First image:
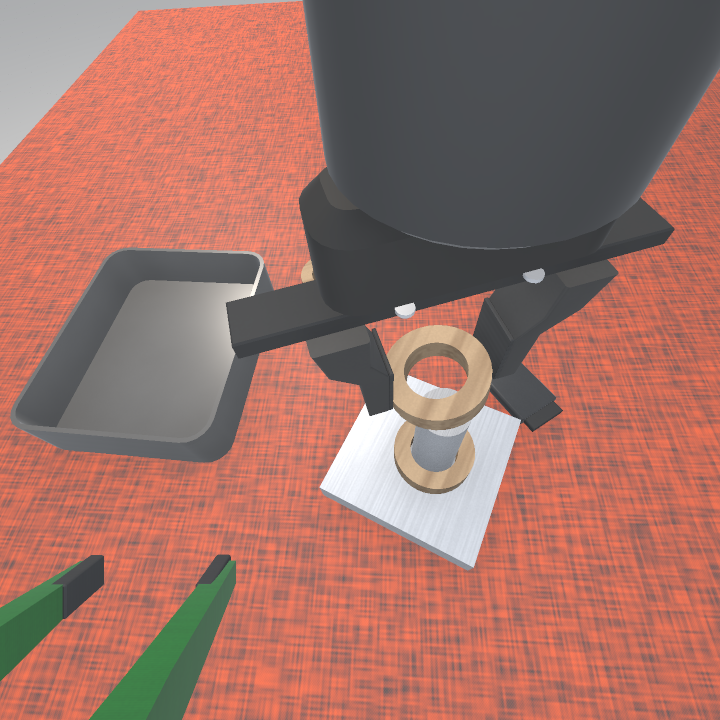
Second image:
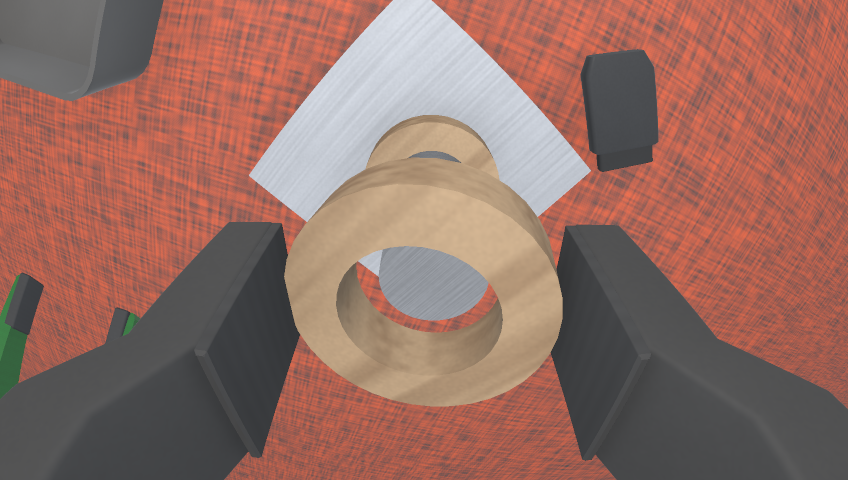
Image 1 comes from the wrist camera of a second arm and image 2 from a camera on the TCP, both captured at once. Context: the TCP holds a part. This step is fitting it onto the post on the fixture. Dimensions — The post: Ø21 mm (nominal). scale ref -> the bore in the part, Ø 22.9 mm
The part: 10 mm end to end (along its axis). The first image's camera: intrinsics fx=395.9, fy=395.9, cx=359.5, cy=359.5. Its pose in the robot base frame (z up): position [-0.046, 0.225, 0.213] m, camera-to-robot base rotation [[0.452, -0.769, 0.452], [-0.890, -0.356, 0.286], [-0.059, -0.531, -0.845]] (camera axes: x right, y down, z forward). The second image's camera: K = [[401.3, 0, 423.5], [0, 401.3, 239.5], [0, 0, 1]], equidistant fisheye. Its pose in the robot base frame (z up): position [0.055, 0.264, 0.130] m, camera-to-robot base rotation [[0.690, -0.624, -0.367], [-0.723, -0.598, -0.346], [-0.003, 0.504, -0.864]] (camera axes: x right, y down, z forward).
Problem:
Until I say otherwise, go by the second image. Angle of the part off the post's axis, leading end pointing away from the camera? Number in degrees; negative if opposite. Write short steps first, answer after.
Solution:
Leading end at (427, 277)
10 mm back along its center line: (416, 320)
If it were straight, that would be at (428, 320)
The difference has a component of 0.6 px nearer to the camera
At about 5.51 px/mm, that's 0.6 / 5.51 = 0.1 mm
Its rear end leans asin(0.1 / 10) = 1° that way, so its leading end points further from the camera
So: 1
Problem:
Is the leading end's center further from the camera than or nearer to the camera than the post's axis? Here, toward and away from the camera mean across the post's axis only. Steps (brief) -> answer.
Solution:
The second image: leading end at (427, 277), post at (434, 278)
The first image: leading end at (436, 381), post at (445, 411)
Let g be the gap along the axis, d the offset away from the second image's camera, and s the offset to the right in the second image
s ≈ -1.1 mm
In the second image it looks -0.2 mm out along the axis: 0.59 g + 0.81 d + 0.01 s = -0.2
In the first image it looks 9.8 mm out along the axis: 0.44 g - 0.7 d + 0.57 s = 9.8
Solving: g = 10.8 mm, d = -8.1 mm
So: nearer
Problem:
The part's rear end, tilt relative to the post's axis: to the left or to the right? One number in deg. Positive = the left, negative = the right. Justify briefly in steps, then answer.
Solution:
Leading end at (427, 277)
10 mm back along its center line: (416, 320)
If it were straight, that would be at (428, 320)
The difference has a component of 11.1 px to the left
At about 7.43 px/mm, that's 11.1 / 7.43 = 1.5 mm
Its rear end leans asin(1.5 / 10) = 9° that way, so its leading end points to the right
So: 9
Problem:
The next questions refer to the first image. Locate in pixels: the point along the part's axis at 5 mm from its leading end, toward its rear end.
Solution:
(436, 375)
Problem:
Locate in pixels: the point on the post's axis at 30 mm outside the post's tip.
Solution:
(456, 372)
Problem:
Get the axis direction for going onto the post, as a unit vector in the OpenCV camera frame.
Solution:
[0.06, 0.53, 0.85]
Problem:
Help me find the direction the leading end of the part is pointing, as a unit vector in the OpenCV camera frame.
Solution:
[0.20, 0.49, 0.85]
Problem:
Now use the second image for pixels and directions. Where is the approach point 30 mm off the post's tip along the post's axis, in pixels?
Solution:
(437, 411)
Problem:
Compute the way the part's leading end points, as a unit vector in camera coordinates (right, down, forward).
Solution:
[0.15, -0.49, 0.86]
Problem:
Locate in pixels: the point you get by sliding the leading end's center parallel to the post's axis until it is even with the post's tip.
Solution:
(427, 242)
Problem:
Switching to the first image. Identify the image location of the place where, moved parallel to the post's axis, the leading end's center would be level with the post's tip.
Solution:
(434, 394)
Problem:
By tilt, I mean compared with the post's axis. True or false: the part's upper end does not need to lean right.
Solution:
false
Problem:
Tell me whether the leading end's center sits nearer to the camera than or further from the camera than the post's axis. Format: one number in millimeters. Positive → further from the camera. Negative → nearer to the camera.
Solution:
5.8
